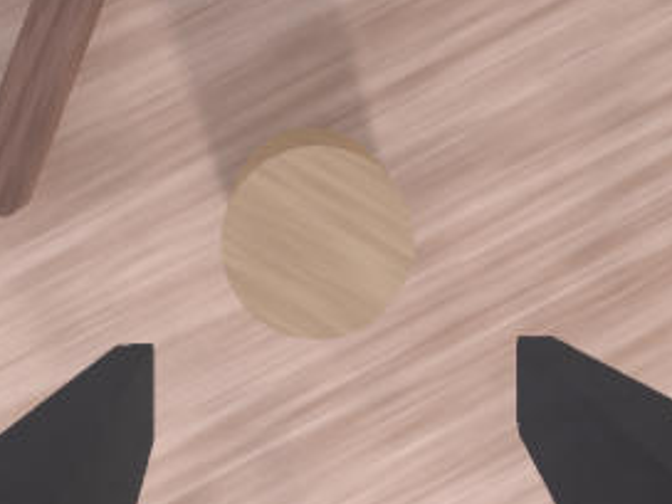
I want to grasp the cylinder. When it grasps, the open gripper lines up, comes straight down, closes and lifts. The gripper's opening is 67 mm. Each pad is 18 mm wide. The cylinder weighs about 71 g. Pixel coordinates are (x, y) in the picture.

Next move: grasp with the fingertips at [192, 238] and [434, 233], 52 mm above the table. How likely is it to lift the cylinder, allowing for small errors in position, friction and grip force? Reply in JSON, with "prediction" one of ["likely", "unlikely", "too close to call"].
{"prediction": "too close to call"}
